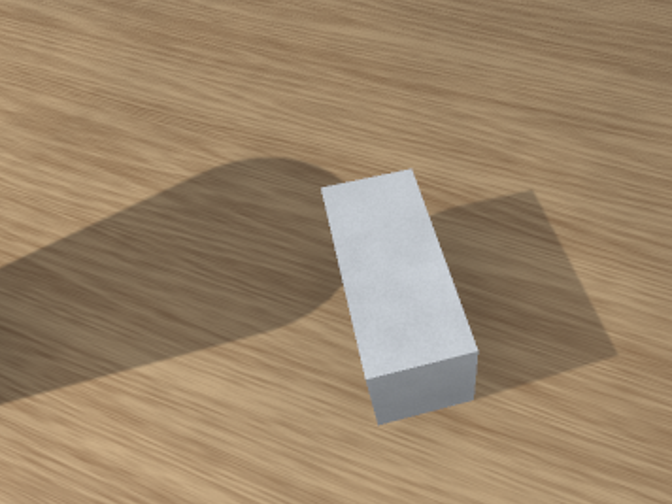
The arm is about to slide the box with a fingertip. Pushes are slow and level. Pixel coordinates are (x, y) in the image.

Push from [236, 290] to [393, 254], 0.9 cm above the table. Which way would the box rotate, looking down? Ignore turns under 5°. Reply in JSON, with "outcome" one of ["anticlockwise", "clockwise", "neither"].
{"outcome": "clockwise"}
